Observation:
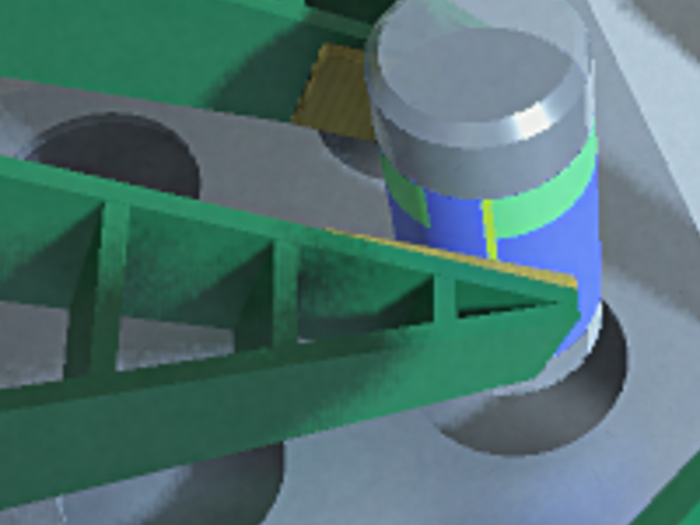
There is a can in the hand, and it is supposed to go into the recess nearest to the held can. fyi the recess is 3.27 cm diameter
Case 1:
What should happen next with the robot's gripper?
It's lined up and straight, so slide it straight in.
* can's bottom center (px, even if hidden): (508, 321)
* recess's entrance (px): (517, 359)
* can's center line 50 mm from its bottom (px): (481, 92)
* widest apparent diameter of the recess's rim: 221 px
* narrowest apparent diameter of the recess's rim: 187 px
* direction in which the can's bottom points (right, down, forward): [0.02, 0.52, 0.85]
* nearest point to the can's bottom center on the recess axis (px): (513, 318)
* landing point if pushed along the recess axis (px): (512, 362)
